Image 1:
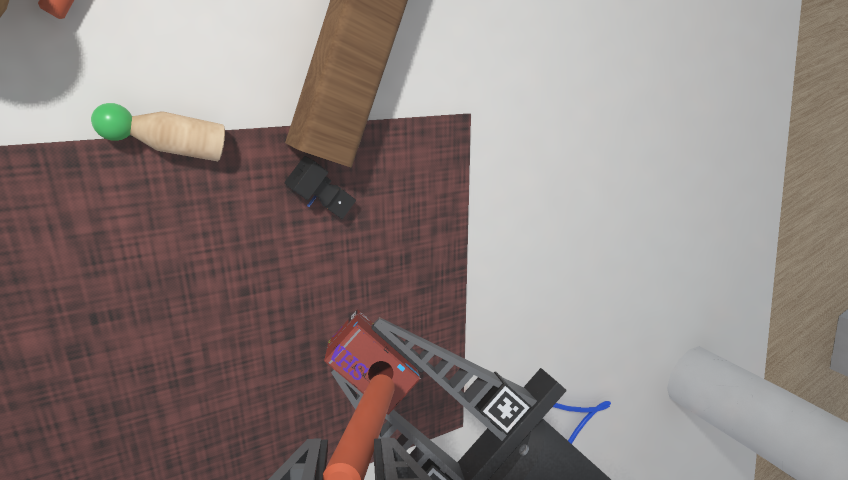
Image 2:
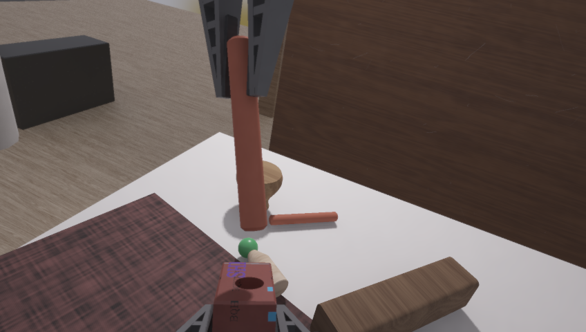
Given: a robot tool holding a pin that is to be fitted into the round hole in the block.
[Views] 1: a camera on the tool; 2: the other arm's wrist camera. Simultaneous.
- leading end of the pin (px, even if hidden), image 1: [382, 386]
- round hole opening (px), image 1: [380, 373]
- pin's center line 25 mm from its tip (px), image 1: [371, 411]
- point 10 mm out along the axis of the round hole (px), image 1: [381, 381]
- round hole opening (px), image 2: [249, 283]
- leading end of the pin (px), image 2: [254, 229]
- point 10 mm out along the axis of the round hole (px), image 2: [250, 256]
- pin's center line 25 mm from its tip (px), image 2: [249, 162]
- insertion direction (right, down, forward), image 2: [-0.05, 0.99, 0.09]
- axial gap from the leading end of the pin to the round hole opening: 20 mm
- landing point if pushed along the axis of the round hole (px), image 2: [251, 281]
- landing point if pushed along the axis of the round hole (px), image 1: [379, 370]

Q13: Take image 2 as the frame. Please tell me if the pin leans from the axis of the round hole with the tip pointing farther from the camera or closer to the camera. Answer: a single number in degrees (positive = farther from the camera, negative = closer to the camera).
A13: -8.4

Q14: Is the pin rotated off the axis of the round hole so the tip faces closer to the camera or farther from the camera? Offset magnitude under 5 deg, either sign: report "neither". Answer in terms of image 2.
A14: closer

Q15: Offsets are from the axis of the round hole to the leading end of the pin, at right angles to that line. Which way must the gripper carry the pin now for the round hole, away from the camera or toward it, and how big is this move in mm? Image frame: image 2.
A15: Toward the camera, 1 mm.

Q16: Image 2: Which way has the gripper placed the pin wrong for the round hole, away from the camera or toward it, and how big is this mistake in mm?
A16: Away from the camera, 1 mm.
